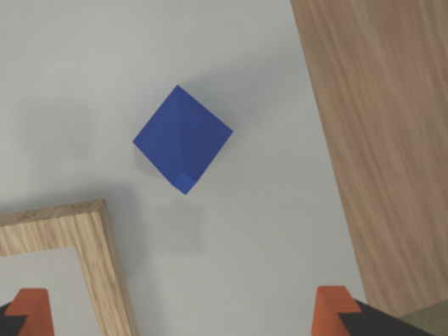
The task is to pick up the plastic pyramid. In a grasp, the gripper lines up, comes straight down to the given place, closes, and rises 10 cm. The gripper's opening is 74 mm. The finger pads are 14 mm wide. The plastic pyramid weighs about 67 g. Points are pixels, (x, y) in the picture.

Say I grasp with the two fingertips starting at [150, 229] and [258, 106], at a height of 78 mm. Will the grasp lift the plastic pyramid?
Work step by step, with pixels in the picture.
Way in: clear.
The fingers overlap it by 11 mm from their tips.
Width at the pads: 12 mm
Once gripped, the pads press on it about 10° from head-on.
Weight: about 67 g
Center of mass: [182, 146], 2 mm horizontally from the middle of where it's gripped
The pads can hold that.
Answer: Yes.
